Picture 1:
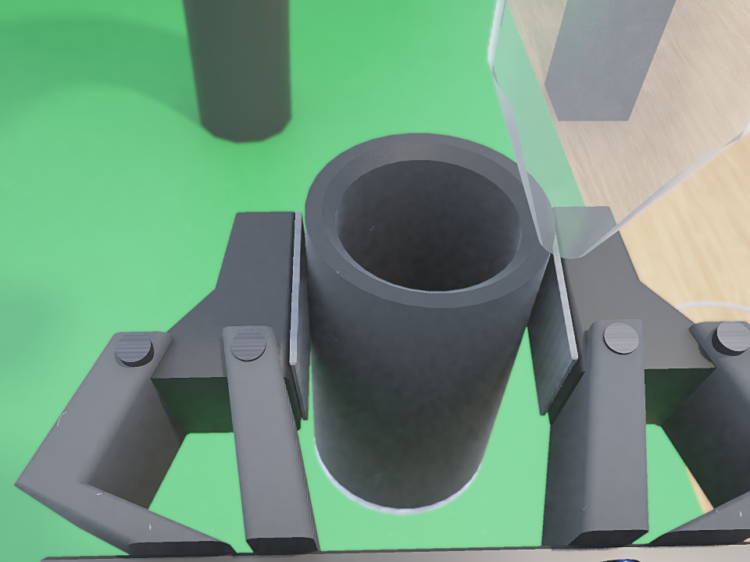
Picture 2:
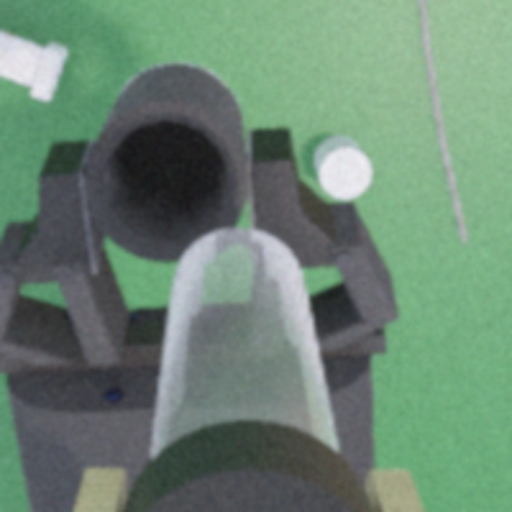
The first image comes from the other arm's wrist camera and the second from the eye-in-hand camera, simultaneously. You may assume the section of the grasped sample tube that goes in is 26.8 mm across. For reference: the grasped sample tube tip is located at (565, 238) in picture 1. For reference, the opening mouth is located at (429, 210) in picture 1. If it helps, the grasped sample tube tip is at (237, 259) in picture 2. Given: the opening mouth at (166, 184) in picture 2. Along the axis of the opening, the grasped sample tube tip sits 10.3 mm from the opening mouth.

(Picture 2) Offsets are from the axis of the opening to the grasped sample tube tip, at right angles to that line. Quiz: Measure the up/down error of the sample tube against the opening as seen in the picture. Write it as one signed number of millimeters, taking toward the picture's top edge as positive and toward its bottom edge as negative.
-14 mm
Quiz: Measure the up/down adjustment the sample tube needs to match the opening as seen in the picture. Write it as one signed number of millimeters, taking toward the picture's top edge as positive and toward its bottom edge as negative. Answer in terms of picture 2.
+14 mm
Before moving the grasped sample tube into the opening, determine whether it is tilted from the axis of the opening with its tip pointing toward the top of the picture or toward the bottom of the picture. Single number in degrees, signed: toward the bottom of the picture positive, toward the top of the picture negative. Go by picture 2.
0.0
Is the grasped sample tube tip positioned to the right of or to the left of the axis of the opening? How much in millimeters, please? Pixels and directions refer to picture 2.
16 mm right
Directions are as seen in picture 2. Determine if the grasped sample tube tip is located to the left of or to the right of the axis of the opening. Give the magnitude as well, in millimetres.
16 mm right
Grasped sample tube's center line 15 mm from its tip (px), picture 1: (598, 142)
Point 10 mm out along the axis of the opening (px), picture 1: (437, 157)
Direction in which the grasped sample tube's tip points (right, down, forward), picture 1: [-0.04, 0.65, 0.76]
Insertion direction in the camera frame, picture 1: [-0.04, 0.65, 0.76]
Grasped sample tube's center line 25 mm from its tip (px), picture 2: (238, 293)
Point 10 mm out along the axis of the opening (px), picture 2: (164, 194)
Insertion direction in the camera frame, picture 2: [0.01, -0.33, 0.94]
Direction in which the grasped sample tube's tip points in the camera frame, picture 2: [0.01, -0.33, 0.94]
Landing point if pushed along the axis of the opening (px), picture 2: (236, 246)
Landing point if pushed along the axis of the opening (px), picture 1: (546, 292)
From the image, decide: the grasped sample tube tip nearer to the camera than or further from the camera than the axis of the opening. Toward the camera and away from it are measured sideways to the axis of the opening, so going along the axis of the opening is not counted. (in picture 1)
Nearer
